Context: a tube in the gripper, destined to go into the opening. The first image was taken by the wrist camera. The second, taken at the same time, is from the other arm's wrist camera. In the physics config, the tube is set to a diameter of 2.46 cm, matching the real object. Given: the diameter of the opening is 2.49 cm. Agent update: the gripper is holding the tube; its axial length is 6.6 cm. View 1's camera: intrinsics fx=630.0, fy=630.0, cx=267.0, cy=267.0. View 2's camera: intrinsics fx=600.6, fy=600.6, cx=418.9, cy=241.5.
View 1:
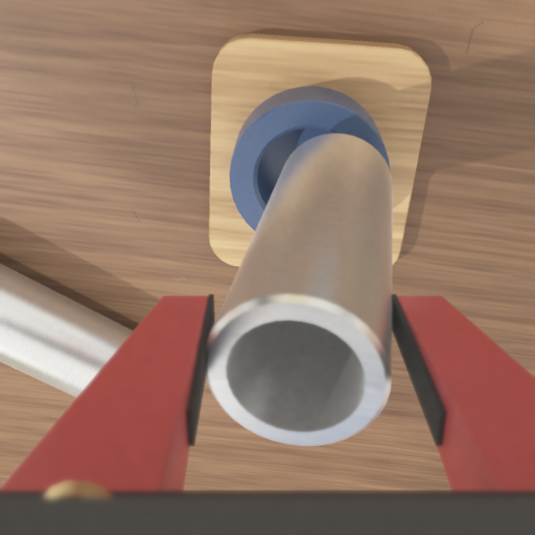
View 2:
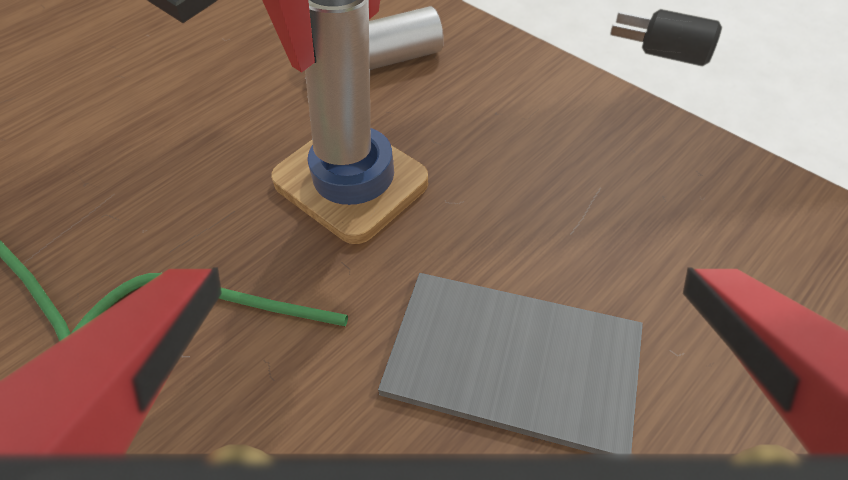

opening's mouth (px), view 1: (309, 180)
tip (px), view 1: (335, 188)
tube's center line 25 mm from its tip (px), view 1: (324, 238)
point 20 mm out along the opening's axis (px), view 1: (310, 216)
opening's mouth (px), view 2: (349, 153)
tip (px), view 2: (342, 146)
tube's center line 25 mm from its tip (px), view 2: (339, 96)
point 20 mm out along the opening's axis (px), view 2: (343, 119)
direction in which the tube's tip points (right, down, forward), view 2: [-0.05, 0.68, 0.74]
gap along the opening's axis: 10.5 mm
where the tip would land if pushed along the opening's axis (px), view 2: (345, 163)
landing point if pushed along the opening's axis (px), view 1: (333, 170)
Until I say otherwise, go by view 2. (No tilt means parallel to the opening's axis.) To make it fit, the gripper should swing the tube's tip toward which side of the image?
Right
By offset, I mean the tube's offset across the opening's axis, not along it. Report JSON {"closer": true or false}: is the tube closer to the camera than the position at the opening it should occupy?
{"closer": true}
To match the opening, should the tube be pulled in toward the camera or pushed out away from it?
Pushed out
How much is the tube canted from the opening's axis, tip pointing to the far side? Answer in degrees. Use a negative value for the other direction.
-5
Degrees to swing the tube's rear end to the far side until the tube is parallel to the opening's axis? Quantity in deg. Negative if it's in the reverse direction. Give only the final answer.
-5
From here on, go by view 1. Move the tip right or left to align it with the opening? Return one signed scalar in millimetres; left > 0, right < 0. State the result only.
5.8
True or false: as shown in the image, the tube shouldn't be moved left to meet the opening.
False
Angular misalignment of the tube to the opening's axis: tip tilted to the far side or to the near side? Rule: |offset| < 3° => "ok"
ok
